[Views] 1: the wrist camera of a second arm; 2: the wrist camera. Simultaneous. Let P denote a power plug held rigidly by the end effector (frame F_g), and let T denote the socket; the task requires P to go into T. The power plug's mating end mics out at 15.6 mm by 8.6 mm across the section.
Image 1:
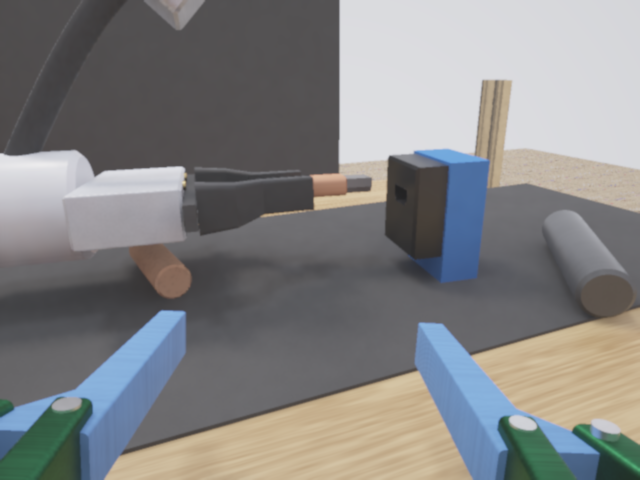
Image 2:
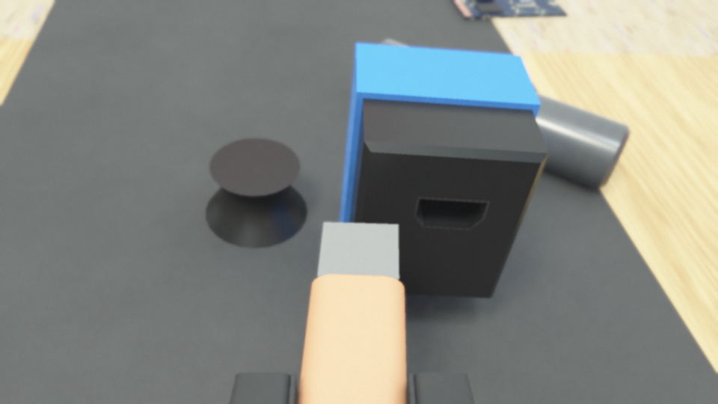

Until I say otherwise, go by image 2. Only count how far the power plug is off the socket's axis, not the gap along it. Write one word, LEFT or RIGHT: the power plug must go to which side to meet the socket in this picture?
RIGHT
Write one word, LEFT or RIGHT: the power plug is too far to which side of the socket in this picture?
LEFT
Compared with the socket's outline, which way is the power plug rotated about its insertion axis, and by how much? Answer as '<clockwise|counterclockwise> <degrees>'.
counterclockwise 5
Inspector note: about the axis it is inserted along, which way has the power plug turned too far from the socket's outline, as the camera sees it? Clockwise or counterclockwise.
counterclockwise
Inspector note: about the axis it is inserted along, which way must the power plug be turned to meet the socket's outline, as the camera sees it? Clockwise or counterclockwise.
clockwise
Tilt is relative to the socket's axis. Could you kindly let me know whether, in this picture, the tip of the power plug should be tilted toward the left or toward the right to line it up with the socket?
The tip should be tilted toward the left.
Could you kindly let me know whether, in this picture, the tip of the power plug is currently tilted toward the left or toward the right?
The tip is tilted toward the right.
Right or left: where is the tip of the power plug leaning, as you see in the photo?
right
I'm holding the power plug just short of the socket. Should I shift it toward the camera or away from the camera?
I should shift it away from the camera.
